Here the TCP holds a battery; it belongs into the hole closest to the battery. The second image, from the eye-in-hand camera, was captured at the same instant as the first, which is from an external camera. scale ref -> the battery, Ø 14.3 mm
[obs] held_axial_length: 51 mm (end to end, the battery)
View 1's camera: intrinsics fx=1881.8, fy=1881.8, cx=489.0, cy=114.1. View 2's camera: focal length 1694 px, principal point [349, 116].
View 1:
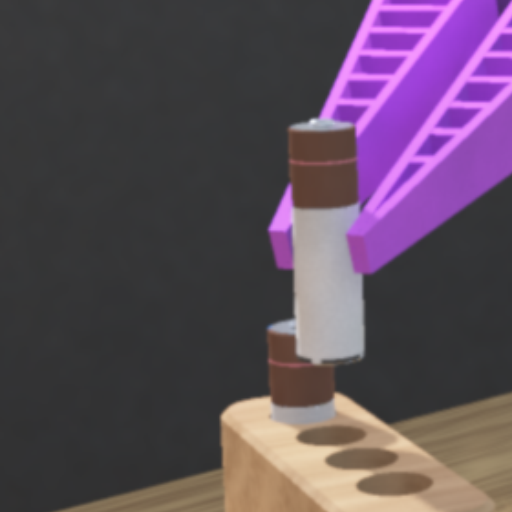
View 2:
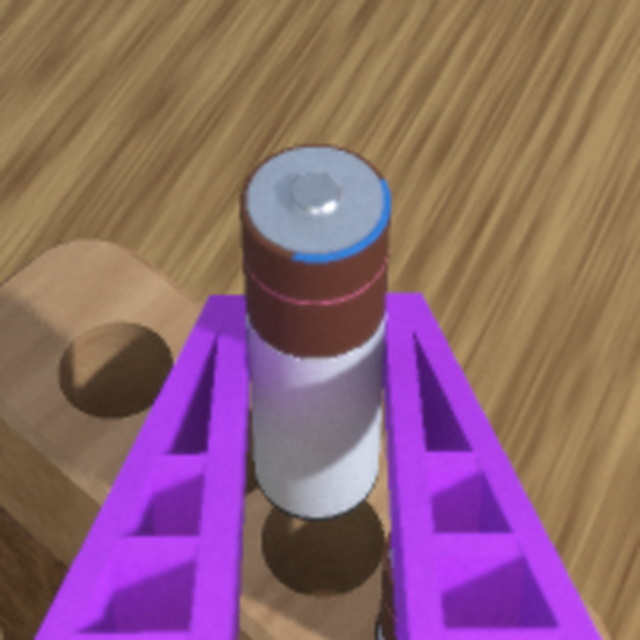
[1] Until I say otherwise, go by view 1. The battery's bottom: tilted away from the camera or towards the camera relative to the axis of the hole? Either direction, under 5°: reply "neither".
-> neither
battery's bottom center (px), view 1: [331, 357]
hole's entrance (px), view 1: [331, 435]
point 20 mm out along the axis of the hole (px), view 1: [327, 345]
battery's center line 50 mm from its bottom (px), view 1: [322, 125]
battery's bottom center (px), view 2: [316, 467]
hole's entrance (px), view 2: [322, 539]
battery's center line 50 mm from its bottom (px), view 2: [315, 198]
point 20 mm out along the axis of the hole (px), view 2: [322, 456]
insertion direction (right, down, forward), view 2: [-0.01, 0.66, 0.75]
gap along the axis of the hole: 17.4 mm
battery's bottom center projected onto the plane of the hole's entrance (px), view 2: [317, 538]
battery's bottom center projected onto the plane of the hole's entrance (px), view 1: [334, 436]
